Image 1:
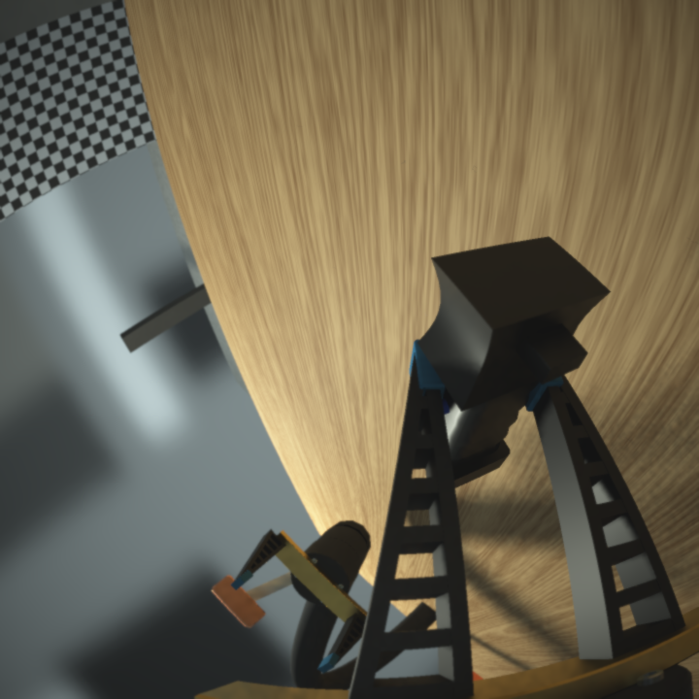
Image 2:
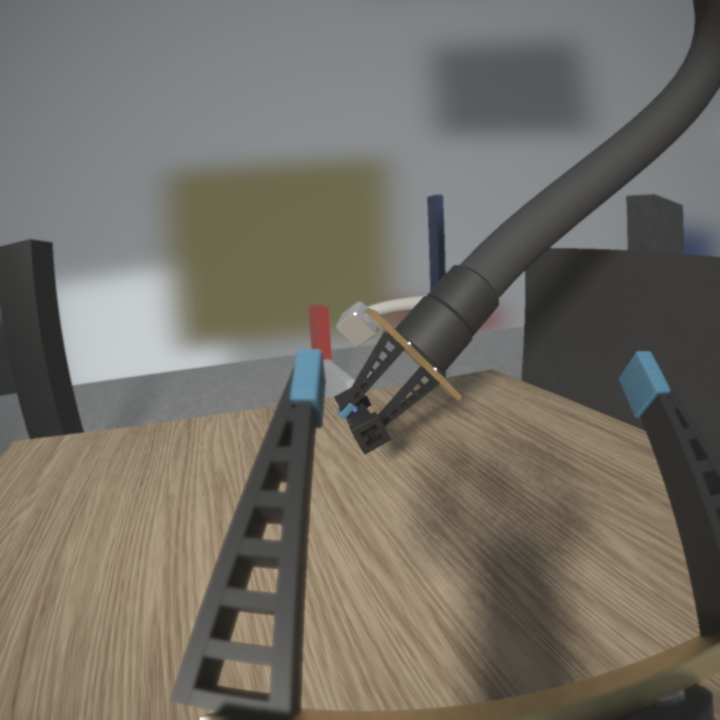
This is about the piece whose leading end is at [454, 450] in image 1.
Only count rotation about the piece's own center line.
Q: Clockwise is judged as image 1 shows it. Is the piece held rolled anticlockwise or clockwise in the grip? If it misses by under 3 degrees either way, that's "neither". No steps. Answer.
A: anticlockwise
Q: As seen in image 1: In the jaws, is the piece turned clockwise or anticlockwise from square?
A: anticlockwise
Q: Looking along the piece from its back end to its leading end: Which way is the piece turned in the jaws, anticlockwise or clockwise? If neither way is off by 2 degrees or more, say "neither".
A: anticlockwise
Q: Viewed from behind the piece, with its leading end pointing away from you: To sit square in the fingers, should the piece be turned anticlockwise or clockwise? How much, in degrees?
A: 21 degrees clockwise
